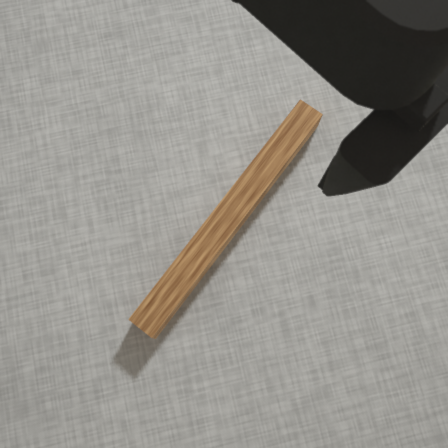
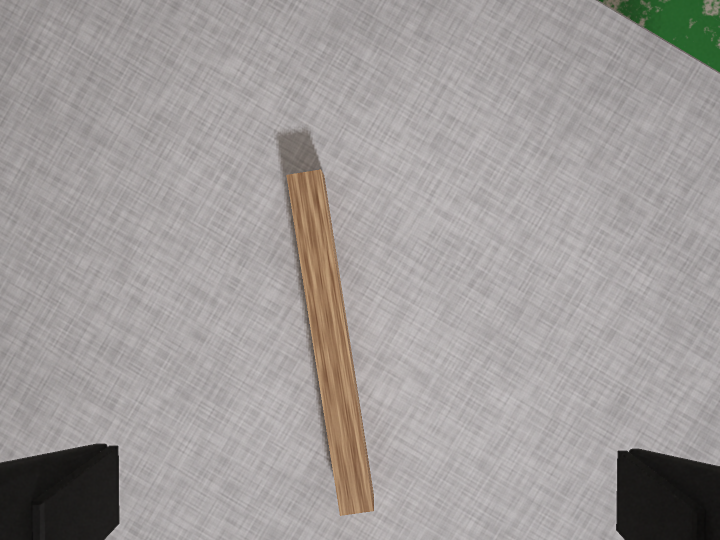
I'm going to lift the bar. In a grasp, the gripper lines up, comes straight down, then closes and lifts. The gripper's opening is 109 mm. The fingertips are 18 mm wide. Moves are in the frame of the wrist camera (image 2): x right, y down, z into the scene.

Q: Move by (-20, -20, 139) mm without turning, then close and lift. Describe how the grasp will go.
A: It's held firmly, and lifts cleanly.

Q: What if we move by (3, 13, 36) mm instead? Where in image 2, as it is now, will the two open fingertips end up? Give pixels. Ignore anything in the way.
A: (188, 474) and (563, 479)

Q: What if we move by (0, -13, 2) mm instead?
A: (125, 424) and (610, 428)
